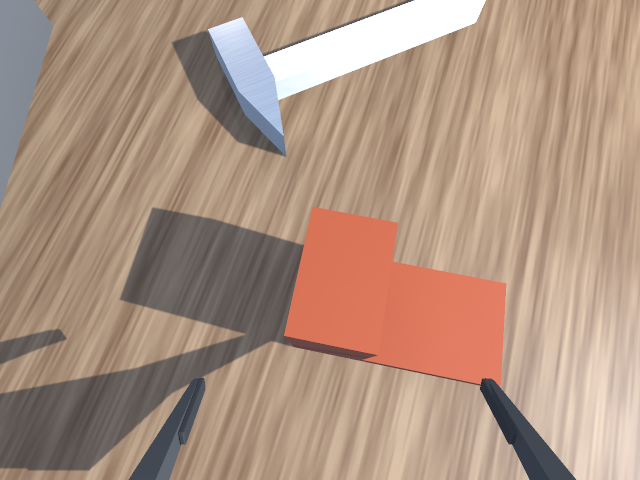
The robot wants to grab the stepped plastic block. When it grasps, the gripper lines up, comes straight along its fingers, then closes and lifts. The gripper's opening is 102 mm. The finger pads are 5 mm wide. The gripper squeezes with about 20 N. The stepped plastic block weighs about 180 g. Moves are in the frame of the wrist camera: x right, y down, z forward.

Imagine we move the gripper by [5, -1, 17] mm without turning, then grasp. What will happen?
The fingers miss it, and close on air.

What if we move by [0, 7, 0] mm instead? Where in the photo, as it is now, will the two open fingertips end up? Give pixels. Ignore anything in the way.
[205, 403] and [480, 403]

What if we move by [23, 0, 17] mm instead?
[272, 368] and [520, 368]
